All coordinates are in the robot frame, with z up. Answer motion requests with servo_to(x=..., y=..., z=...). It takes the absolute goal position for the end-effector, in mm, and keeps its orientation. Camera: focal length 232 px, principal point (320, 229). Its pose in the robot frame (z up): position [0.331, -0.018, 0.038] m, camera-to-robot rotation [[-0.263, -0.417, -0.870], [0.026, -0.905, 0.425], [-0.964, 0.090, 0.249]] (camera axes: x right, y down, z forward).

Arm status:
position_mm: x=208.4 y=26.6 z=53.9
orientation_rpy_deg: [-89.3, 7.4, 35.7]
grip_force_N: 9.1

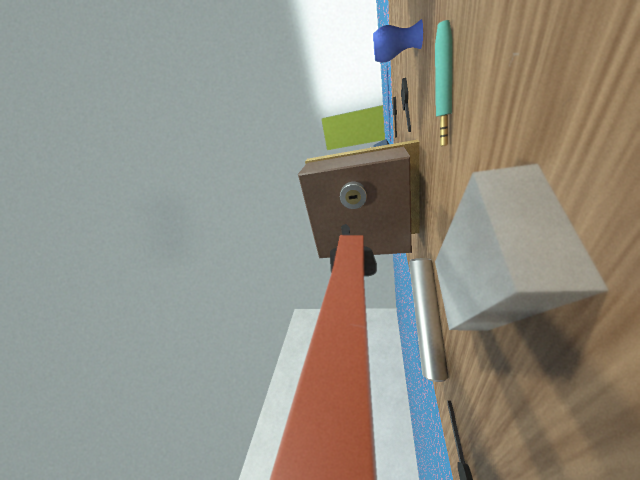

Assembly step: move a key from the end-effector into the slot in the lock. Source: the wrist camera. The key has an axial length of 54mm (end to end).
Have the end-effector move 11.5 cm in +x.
servo_to(x=323.4, y=26.6, z=53.9)

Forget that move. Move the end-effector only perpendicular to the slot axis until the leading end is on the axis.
servo_to(x=215.6, y=31.6, z=48.8)
